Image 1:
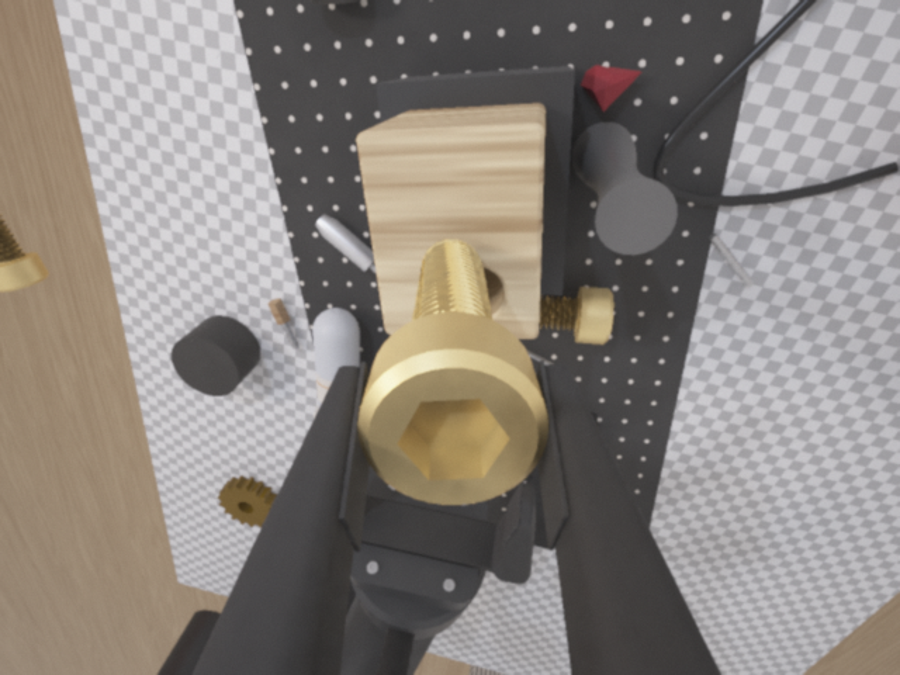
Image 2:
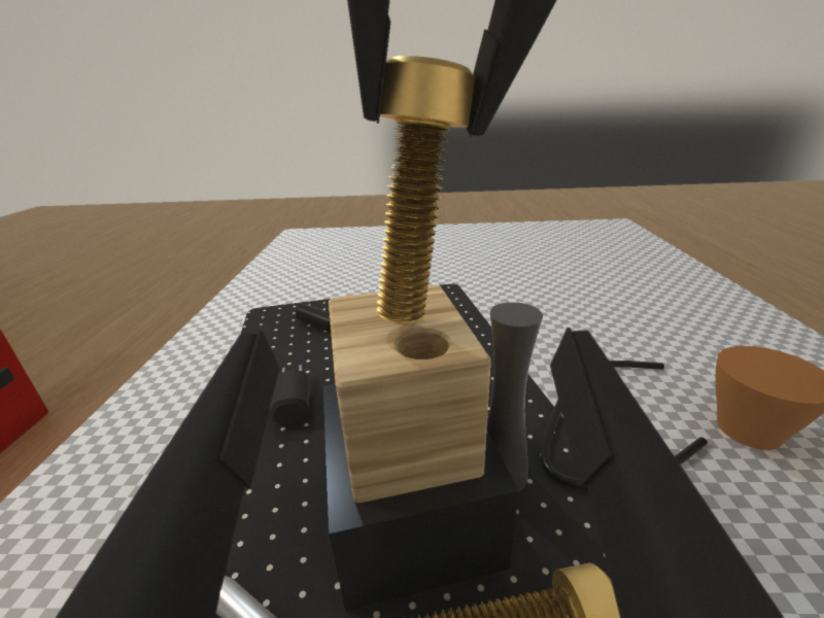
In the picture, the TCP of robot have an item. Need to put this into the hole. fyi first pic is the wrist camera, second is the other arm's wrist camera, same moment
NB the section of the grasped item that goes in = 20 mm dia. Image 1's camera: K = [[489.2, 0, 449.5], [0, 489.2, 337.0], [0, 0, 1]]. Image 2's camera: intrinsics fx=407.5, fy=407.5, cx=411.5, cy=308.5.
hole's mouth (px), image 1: (475, 294)
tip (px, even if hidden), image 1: (451, 268)
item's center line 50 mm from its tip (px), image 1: (452, 335)
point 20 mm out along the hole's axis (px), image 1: (466, 322)
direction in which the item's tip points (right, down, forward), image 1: [0.00, -0.44, 0.90]
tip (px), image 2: (400, 315)
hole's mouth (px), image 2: (422, 343)
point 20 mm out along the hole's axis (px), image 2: (421, 296)
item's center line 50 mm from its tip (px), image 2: (415, 188)
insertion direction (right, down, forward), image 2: [0.04, 0.89, 0.46]
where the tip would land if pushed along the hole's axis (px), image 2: (401, 329)
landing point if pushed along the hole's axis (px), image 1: (455, 260)
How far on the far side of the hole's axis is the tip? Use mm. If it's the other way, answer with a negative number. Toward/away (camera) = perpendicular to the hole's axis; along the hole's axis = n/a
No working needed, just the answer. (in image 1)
-9.3
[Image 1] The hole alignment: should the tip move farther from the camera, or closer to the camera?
farther
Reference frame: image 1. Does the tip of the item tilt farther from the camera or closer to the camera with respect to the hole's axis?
farther
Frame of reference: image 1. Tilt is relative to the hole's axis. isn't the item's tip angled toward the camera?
no
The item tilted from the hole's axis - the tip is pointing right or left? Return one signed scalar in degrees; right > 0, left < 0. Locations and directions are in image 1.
-8
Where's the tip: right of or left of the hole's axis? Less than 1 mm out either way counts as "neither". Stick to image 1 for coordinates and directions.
left
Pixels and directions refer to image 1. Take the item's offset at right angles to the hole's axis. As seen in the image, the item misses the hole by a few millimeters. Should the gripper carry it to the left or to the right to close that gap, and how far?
To the right, 10.3 mm
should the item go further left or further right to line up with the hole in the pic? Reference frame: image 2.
further right
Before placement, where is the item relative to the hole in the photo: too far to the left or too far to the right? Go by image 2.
It's too far to the left.
